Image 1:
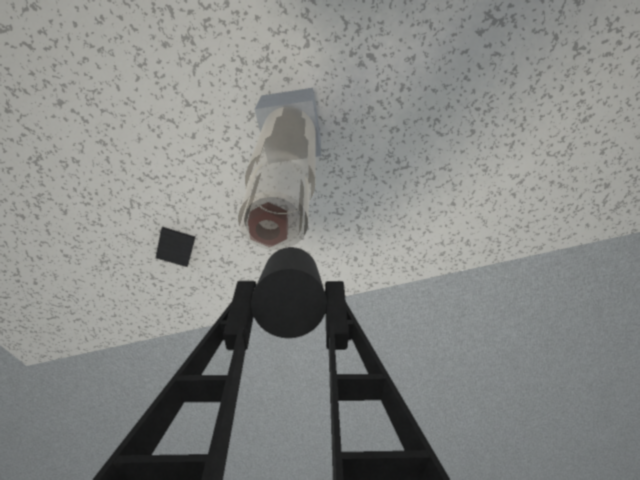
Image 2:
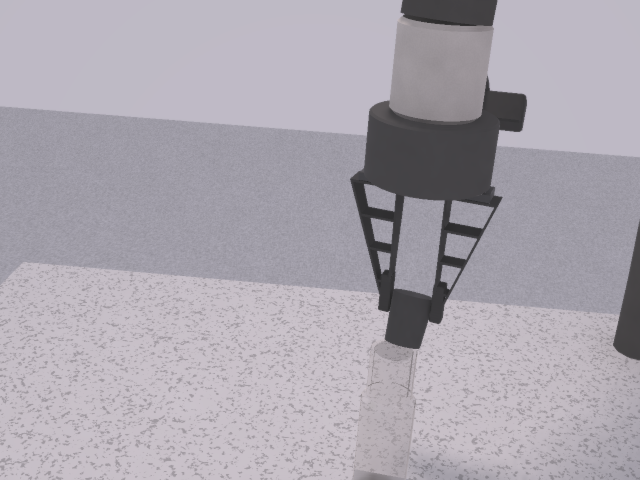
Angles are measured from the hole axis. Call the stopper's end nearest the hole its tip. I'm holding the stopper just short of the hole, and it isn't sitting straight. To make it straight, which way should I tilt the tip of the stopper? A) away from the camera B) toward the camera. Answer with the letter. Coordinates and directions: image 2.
A

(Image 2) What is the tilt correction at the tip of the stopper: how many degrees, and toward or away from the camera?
19° away from the camera

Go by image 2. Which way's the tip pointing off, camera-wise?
Toward the camera.

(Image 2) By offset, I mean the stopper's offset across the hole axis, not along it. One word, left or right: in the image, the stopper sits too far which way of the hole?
right

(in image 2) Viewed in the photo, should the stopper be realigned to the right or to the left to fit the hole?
Left

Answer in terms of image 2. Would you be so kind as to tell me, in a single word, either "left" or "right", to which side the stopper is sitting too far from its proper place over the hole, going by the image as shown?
right

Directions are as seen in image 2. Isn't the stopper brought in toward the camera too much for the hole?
Yes

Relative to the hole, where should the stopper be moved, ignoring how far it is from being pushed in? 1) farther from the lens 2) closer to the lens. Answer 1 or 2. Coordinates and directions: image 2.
1

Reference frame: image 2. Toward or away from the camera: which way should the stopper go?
Away from the camera

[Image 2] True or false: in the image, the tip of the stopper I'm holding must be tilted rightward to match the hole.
True

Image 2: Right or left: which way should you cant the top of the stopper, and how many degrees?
Left, 7 degrees
